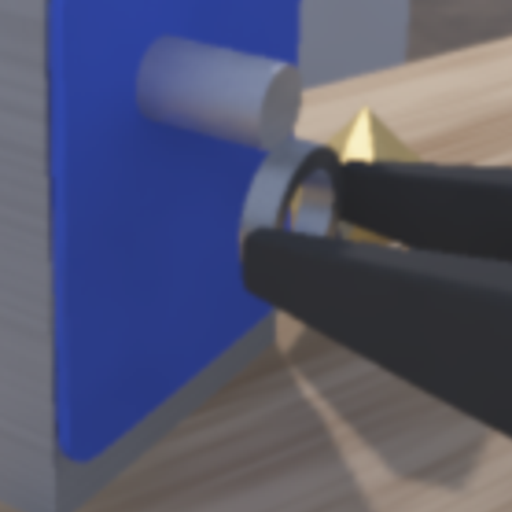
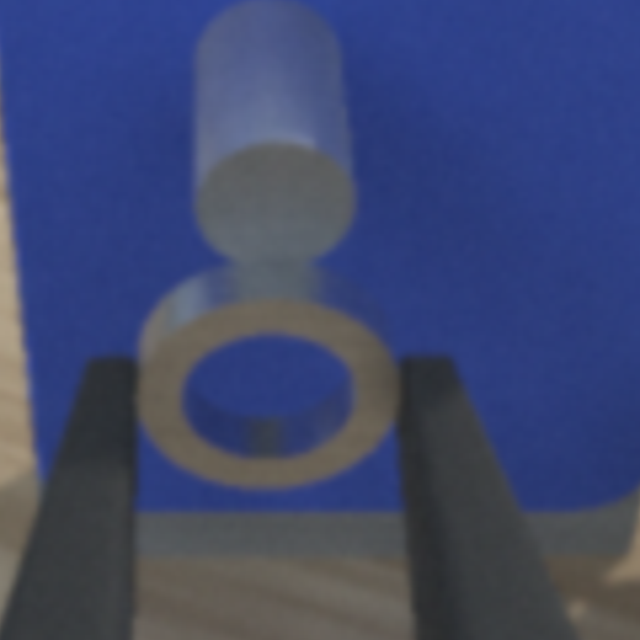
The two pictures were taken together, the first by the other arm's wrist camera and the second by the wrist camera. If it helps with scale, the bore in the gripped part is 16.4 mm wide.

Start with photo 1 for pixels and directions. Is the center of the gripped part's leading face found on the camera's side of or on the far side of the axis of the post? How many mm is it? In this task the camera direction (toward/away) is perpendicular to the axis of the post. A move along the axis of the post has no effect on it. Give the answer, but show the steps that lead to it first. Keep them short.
Photo 1: leading end at (276,210), post at (281,108)
Photo 2: leading end at (266,356), post at (275,206)
Let g be the gap along the axis, d the offset away from photo 1's camera, and s the offset downward in photo 1
s ≈ 15.9 mm
In photo 1 it looks 3.4 mm out along the axis: 0.9 g + 0.44 d - 0.02 s = 3.4
In photo 2 it looks -1.6 mm across the axis (right is positive): 0.85 d - 0.53 s = -1.6
Solving: g = 0.2 mm, d = 8.0 mm
So: 8.0 mm to the far side

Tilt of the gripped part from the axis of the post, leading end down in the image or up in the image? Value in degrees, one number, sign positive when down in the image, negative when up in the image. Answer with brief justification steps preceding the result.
Leading end at (276,210)
10 mm back along its center line: (332,226)
If it were straight, that would be at (332,226)
The difference has a component of 0.1 px up in the image
At about 6.34 px/mm, that's 0.1 / 6.34 = 0.0 mm
Its tail end leans asin(0.0 / 10) = 0° that way
So: 0

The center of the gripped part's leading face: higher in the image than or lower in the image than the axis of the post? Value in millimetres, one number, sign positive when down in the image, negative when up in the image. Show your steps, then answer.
Leading end at (276,210), post at (281,108)
Gap along the axis ≈ 0.2 mm
Pushed straight on, it lands at (275,210)
Its miss has a component of 100.4 px down in the image
Scale that way ≈ 6.32 px/mm
Offset = 100.4 / 6.32 = 15.9 mm
So: 15.9
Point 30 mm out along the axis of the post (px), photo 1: (458,151)
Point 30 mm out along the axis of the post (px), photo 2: (288,451)
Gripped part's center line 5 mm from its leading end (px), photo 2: (268,392)
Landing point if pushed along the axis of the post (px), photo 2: (266,355)

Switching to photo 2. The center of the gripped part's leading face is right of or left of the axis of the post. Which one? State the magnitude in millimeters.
1.5 mm left
